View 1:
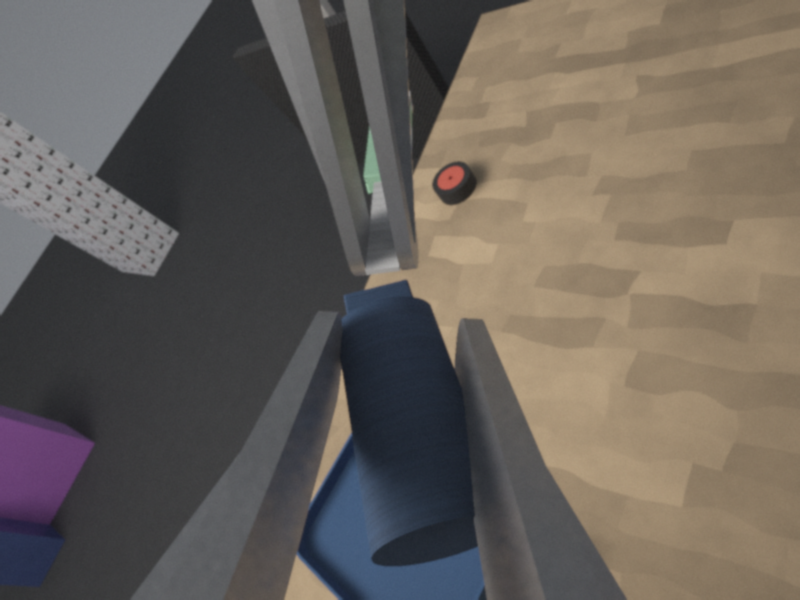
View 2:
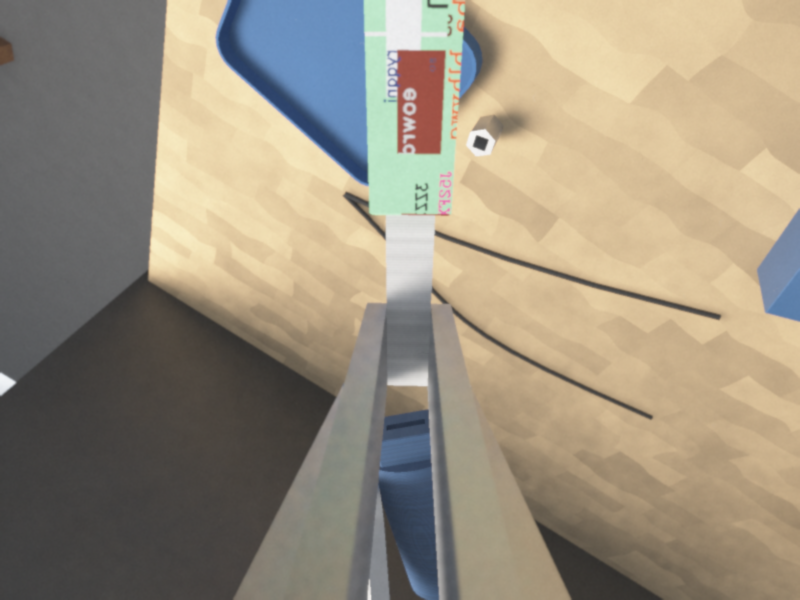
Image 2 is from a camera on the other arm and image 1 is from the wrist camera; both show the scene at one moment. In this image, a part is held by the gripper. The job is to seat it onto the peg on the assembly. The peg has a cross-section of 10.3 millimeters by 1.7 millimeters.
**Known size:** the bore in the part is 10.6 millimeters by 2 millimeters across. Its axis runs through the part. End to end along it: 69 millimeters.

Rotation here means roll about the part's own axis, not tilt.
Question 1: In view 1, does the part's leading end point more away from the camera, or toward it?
away
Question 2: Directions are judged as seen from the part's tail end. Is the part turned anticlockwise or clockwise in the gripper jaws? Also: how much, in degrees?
11° anticlockwise
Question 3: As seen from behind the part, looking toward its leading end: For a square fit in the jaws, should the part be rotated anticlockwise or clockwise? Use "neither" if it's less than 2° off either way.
clockwise
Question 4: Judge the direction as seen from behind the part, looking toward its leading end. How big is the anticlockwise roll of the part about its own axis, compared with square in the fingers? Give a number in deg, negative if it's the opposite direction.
11
